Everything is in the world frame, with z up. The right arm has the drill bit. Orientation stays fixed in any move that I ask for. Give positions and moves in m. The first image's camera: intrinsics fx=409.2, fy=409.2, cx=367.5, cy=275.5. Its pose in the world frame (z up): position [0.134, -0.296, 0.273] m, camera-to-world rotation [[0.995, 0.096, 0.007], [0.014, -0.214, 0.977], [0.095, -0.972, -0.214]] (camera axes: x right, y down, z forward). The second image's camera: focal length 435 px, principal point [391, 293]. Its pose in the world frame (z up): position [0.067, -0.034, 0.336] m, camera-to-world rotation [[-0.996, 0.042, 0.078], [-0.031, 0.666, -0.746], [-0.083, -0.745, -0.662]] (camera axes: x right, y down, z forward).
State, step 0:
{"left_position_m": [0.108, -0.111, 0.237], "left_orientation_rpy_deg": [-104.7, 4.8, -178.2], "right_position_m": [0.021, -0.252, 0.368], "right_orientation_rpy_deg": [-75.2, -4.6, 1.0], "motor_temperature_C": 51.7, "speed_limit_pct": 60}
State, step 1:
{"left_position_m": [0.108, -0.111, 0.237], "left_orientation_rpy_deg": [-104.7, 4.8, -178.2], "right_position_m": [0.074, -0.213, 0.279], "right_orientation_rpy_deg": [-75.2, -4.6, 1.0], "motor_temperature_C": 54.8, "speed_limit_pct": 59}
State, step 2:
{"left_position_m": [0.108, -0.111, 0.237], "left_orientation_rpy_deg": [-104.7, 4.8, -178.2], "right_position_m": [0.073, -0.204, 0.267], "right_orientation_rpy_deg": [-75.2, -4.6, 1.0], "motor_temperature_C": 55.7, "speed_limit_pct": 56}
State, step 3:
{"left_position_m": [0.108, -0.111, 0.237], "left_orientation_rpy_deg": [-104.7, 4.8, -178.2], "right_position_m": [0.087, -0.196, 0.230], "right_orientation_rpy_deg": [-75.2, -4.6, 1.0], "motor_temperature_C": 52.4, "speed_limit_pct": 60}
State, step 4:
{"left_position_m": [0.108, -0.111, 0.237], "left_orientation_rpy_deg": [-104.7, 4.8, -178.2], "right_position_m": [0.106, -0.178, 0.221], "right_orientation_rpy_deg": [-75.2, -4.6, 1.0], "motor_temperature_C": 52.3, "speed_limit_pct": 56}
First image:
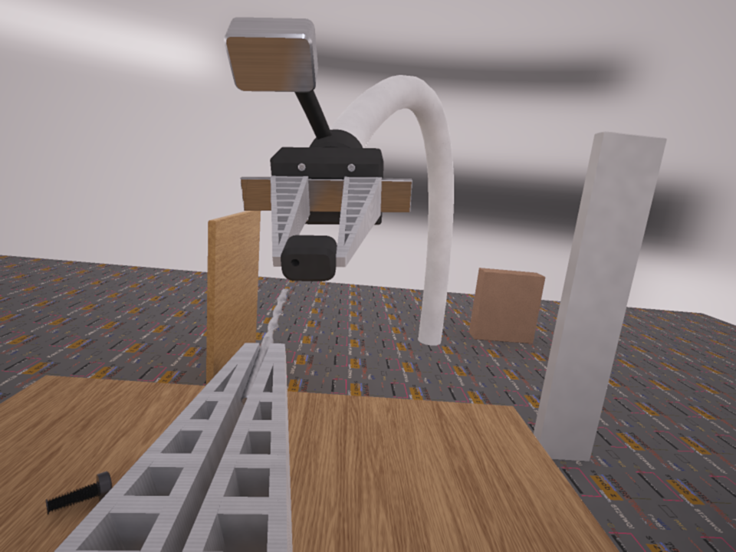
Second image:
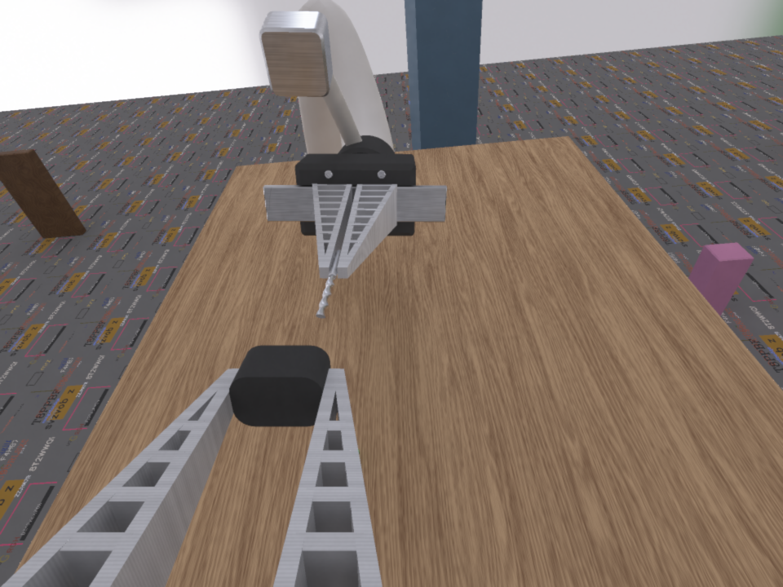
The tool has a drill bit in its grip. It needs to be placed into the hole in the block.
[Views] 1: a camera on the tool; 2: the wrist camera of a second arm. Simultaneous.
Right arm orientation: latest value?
[-75.2, -4.6, 1.0]
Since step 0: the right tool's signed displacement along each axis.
[0.085, 0.074, -0.147]
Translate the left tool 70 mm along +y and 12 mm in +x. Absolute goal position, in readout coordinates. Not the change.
[0.120, -0.041, 0.237]
